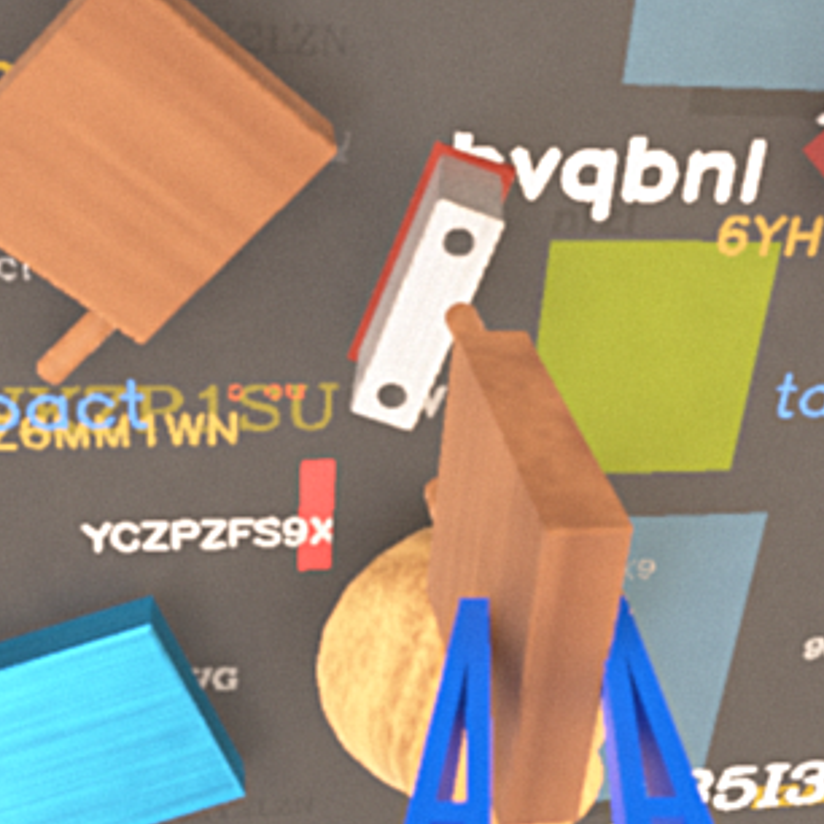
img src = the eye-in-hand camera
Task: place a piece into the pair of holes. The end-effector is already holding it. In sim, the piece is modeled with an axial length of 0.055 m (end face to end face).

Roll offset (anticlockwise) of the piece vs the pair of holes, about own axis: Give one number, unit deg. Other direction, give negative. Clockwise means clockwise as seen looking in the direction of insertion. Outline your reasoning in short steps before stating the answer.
Across its tip, its midline runs from (433, 404) to (463, 403)
Matched to the pair of holes, that would run from (434, 400) to (463, 407)
So it's rolled about 15° anticlockwise
Answer: 15
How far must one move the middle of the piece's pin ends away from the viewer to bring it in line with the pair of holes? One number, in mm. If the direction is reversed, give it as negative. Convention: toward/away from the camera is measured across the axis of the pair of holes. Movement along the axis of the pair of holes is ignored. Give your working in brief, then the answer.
Tip at (448, 403), pair of holes at (424, 321)
Gap along the axis ≈ 14.6 mm
Pushed straight in, it lands at (450, 348)
Its miss has a component of 25.6 px away from the viewer
Scale that way ≈ 6.34 px/mm
Offset = 25.6 / 6.34 = 4.0 mm
Answer: -4.0
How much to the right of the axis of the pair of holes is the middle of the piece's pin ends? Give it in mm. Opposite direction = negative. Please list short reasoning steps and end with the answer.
Tip at (448, 403), pair of holes at (424, 321)
Gap along the axis ≈ 14.6 mm
Pushed straight in, it lands at (450, 348)
Its miss has a component of 27.9 px to the right
Scale that way ≈ 7.25 px/mm
Offset = 27.9 / 7.25 = 3.8 mm
Answer: 3.8
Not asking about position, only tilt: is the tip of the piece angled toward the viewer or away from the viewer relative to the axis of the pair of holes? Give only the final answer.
Away
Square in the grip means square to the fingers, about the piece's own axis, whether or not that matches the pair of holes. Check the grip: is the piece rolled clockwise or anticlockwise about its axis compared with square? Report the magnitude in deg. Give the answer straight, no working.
8 deg clockwise
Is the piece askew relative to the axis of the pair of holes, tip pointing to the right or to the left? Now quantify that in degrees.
13 deg left
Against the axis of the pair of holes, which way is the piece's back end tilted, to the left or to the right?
Right
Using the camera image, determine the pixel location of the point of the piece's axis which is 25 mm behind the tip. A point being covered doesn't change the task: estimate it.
(492, 512)
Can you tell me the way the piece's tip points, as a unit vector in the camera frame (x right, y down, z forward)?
[-0.24, -0.45, 0.86]
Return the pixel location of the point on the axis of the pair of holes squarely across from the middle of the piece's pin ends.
(420, 375)
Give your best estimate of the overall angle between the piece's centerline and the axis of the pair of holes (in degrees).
13
